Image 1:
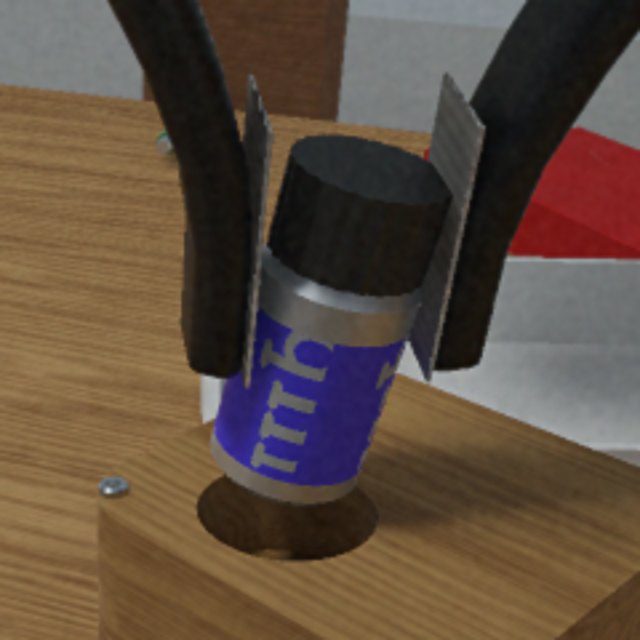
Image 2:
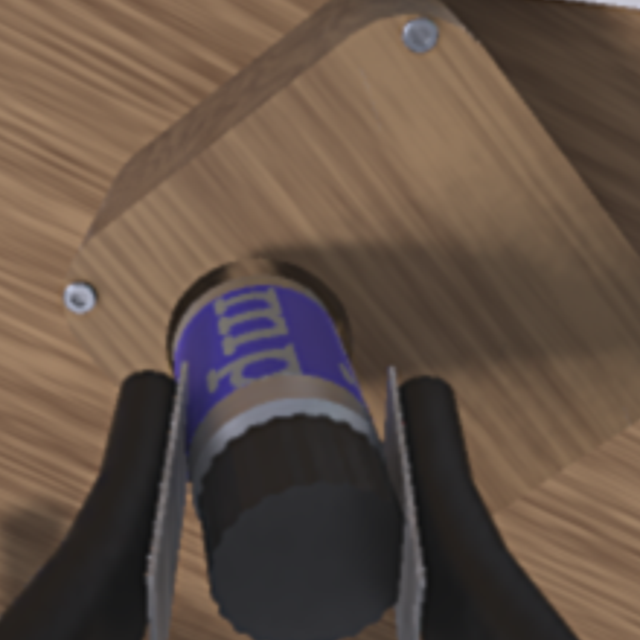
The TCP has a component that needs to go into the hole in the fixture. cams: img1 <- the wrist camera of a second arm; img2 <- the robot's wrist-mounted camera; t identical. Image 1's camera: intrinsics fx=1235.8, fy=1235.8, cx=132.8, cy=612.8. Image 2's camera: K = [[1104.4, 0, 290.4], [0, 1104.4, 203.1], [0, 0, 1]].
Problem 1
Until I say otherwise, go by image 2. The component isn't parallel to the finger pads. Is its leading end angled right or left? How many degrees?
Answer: 10 deg left
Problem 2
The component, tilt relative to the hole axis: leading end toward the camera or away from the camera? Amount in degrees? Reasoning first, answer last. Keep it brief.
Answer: If it were straight, the component would be seen about 26° from end-on
It's seen about 31° from end-on
Its tail end leans 31 - 26 = 5° away from the camera, so its leading end points toward the camera
=> 5 deg toward
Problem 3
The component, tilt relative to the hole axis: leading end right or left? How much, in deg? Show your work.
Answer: Leading end at (253, 341)
30 mm back along its center line: (288, 474)
If it were straight, that would be at (244, 457)
The difference has a component of 45.2 px right
At about 8.87 px/mm, that's 45.2 / 8.87 = 5.1 mm
Its tail end leans asin(5.1 / 30) = 10° that way, so its leading end points left
=> 10 deg left
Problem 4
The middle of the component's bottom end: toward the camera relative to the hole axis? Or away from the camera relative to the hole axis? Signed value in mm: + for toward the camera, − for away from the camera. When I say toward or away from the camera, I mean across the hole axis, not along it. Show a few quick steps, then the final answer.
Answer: Image 2: leading end at (253, 341), hole at (259, 345)
Image 1: leading end at (280, 469), hole at (286, 510)
Let g be the gap along the axis, d the offset away from image 2's camera, and s the offset to the right in image 2
s ≈ -0.9 mm
In image 2 it looks -0.6 mm out along the axis: 0.43 g + 0.9 d + 0.01 s = -0.6
In image 1 it looks 6.0 mm out along the axis: 0.85 g - 0.52 d + 0.09 s = 6.0
Solving: g = 5.2 mm, d = -3.2 mm
=> 3.2
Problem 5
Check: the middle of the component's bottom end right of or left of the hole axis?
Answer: Left
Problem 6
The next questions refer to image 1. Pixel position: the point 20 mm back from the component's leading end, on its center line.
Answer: (317, 349)
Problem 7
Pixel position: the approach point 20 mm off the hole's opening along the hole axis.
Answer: (298, 387)
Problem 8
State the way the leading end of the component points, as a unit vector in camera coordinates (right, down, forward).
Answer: [-0.18, 0.75, 0.64]
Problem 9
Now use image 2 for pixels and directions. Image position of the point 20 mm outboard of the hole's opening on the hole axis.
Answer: (255, 414)
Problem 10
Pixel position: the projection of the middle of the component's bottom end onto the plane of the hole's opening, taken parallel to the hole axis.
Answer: (254, 325)
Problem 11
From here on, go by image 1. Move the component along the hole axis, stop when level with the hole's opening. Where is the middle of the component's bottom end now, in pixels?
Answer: (277, 499)
